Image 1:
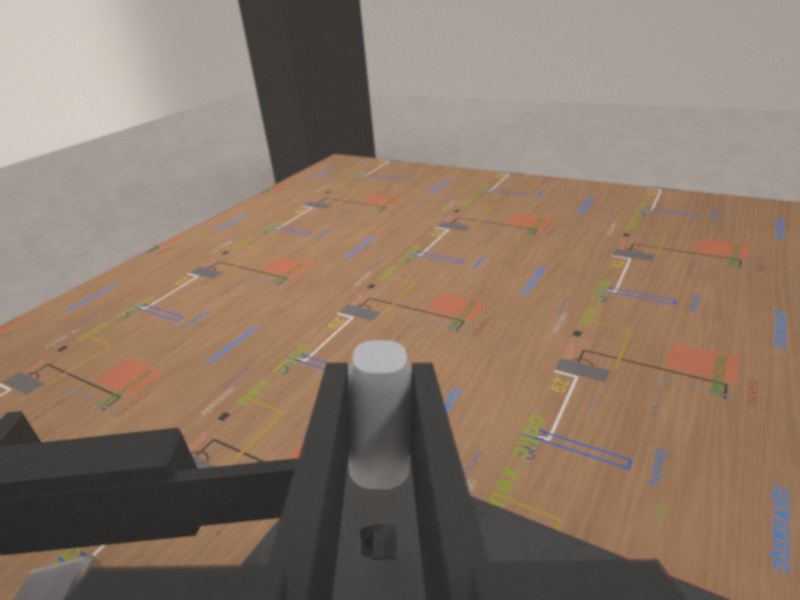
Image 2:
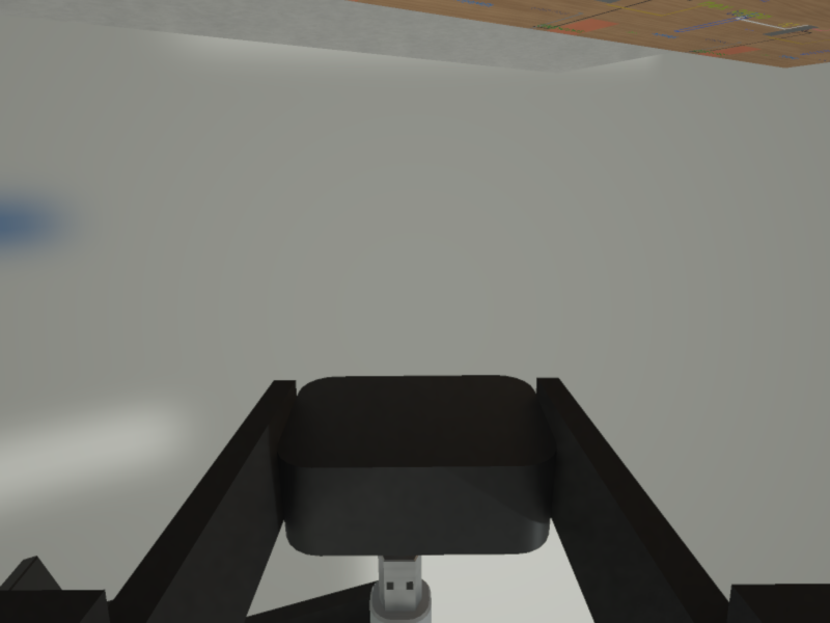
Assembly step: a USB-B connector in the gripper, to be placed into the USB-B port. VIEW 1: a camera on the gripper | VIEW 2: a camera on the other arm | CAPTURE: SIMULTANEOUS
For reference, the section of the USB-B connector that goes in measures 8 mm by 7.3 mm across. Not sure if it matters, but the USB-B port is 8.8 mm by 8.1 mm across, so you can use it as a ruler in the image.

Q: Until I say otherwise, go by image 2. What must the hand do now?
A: It's lined up and straight, so guide it straight in.
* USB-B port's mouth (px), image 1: [378, 541]
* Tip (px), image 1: [379, 507]
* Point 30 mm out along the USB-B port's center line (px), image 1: [378, 441]
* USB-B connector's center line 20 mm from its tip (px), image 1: [379, 436]
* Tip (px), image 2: [399, 545]
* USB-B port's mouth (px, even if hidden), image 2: [399, 493]
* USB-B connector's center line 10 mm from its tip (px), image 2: [400, 587]
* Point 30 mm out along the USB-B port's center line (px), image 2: [402, 622]
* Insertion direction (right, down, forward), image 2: [-0.01, -0.94, -0.34]
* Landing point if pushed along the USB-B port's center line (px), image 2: [398, 492]
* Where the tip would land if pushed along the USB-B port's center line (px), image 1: [378, 542]
